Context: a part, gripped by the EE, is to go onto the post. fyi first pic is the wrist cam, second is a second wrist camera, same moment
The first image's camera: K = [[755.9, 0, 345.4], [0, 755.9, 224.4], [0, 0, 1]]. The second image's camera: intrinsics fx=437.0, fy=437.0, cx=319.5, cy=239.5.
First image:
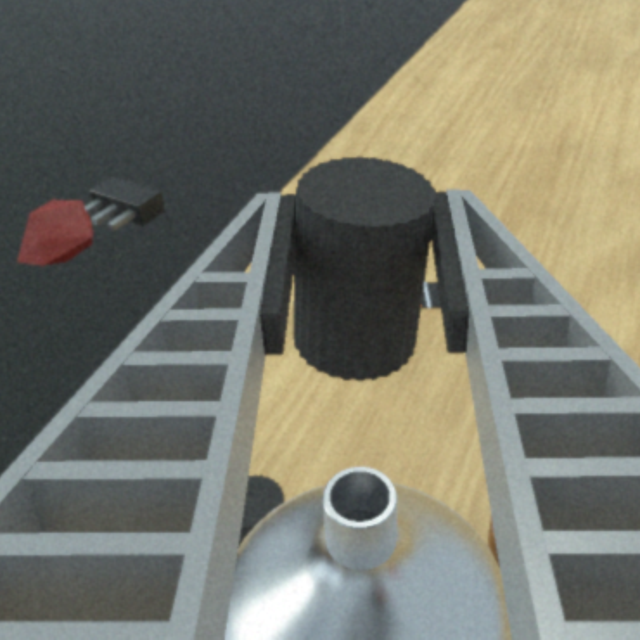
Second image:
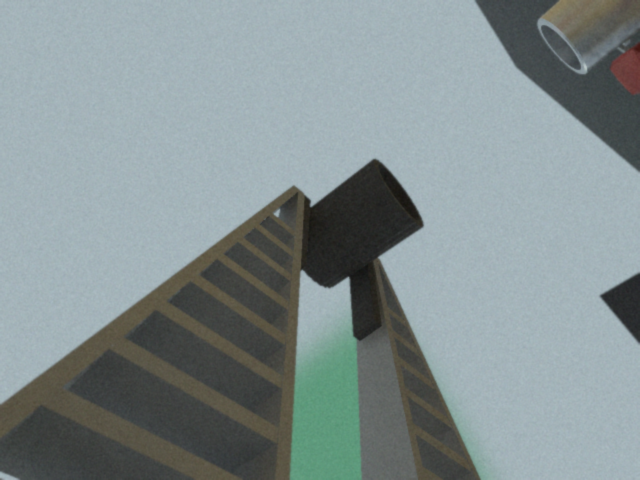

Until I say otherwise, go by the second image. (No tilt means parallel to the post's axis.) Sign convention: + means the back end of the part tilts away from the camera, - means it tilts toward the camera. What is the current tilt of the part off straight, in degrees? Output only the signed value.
-2

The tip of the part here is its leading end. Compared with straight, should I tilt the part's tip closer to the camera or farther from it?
Closer to the camera.

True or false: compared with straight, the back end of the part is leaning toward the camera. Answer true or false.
true

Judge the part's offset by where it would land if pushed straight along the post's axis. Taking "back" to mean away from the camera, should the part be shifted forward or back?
back

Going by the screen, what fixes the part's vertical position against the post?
Bring it higher

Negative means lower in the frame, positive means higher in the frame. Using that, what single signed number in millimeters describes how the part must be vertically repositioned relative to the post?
+1.4 mm

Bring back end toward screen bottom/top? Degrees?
Toward screen bottom, 4°
